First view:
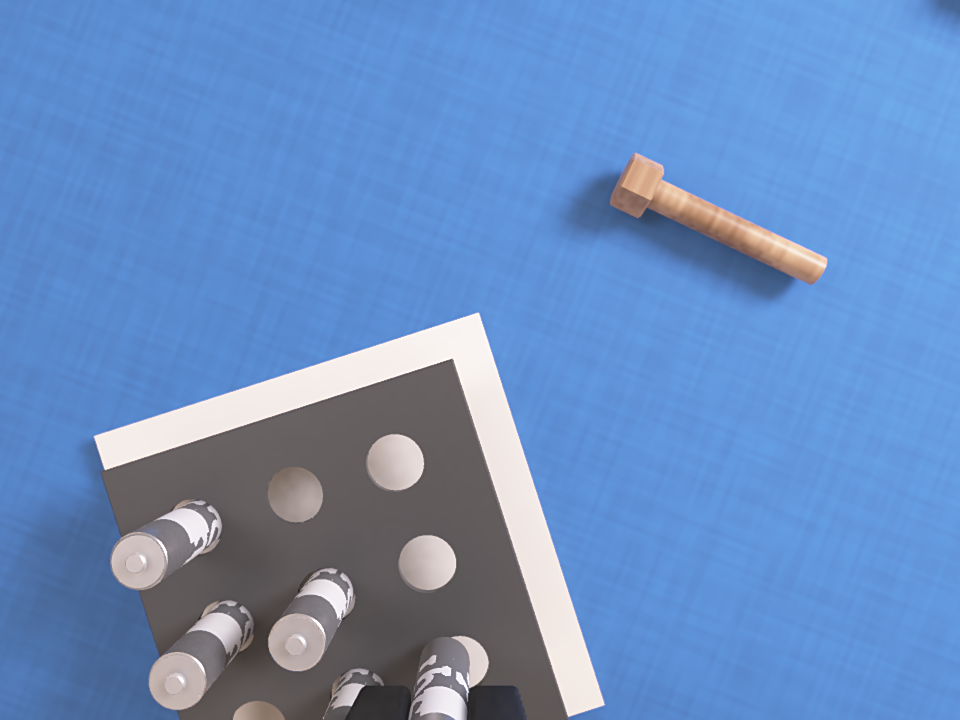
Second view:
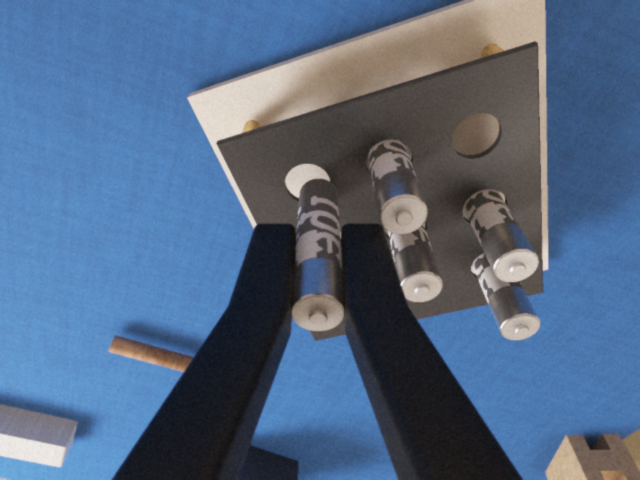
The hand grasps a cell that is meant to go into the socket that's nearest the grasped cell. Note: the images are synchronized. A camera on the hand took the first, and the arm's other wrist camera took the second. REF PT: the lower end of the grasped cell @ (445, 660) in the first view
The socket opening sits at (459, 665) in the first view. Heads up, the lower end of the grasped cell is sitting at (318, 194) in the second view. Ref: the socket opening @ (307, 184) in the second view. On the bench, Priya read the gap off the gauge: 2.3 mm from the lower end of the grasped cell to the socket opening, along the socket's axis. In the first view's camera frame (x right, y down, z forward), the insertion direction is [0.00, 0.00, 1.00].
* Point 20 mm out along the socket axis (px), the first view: (456, 710)
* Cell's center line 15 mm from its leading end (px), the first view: (441, 693)
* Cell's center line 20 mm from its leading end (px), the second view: (318, 239)
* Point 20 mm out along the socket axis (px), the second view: (305, 227)
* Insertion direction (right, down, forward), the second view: [0.00, -0.61, 0.79]
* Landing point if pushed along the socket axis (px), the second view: (318, 190)
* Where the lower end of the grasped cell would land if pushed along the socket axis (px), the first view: (445, 656)
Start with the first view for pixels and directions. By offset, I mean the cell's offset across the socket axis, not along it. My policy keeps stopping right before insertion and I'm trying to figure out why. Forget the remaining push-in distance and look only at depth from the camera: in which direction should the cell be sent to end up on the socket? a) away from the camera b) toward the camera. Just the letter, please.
a
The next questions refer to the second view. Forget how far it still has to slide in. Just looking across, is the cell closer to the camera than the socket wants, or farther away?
farther away
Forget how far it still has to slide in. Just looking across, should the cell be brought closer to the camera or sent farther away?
closer
